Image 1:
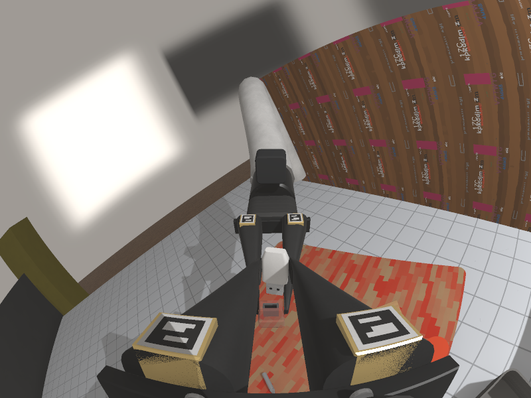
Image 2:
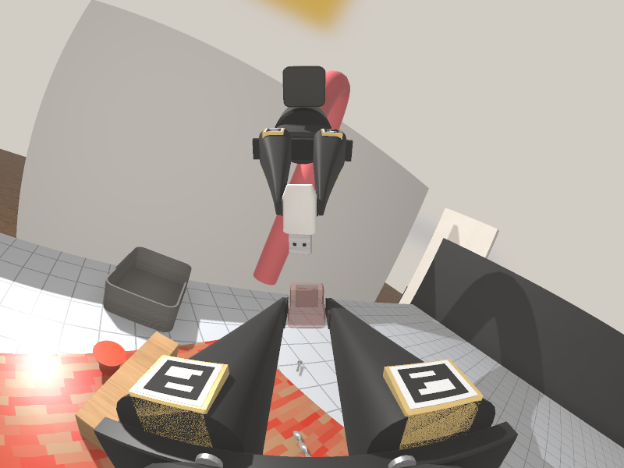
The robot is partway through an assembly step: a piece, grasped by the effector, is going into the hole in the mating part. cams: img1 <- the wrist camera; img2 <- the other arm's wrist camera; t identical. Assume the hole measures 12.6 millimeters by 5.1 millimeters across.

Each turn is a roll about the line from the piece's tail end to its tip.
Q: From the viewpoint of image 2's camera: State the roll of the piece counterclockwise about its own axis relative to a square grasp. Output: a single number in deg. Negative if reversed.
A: -13
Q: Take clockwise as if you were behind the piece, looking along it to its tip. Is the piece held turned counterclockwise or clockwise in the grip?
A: clockwise
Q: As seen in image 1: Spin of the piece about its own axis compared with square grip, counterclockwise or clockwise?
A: clockwise
